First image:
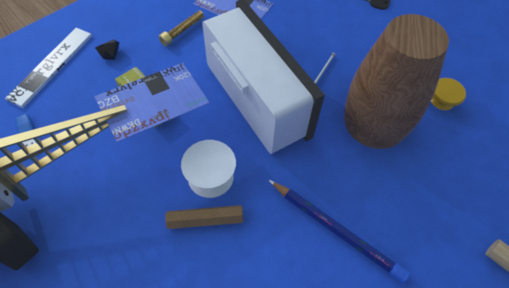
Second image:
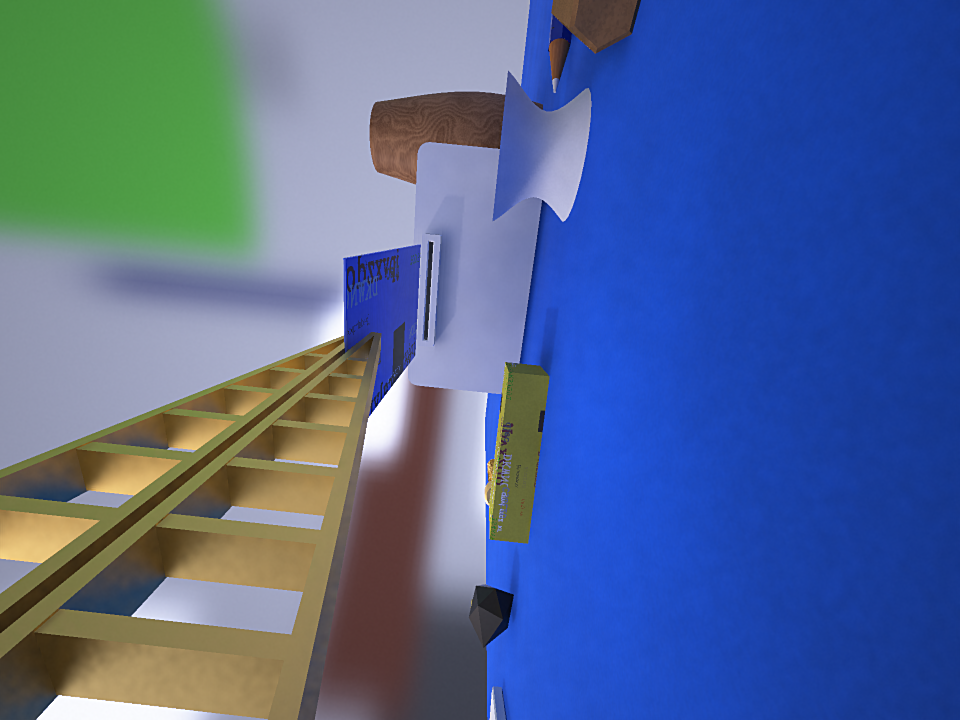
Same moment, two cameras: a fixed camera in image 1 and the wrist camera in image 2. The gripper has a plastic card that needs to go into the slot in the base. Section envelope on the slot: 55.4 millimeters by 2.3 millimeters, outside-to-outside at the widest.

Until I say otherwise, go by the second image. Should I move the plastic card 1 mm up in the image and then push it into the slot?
No. That move goes the wrong way. Swing the plastic card's rear end 2.6° right, pivoting on its leading end. Shift the plastic card 1 mm down in the image. Then slide it straight in.
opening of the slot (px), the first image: (226, 68)
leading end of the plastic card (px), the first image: (195, 82)
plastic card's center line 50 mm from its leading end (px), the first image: (144, 102)
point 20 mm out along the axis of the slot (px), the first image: (207, 76)
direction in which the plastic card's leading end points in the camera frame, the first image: [0.86, -0.41, 0.31]
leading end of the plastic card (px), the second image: (417, 302)
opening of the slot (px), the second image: (428, 292)
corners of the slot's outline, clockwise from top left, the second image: (429, 241), (433, 242), (427, 340), (423, 339)
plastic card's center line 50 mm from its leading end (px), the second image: (385, 327)
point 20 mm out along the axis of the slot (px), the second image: (422, 299)
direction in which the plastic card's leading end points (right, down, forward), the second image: [0.09, -0.31, 0.95]
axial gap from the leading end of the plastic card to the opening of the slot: 32 mm
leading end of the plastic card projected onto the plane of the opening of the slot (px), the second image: (427, 291)
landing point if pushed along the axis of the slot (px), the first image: (226, 68)
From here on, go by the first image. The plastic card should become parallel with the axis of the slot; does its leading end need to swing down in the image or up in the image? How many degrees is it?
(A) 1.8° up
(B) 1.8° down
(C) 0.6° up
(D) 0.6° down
A
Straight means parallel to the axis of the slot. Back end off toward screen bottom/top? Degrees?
Toward screen top, 1.8°
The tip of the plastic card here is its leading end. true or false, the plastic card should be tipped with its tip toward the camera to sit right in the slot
true
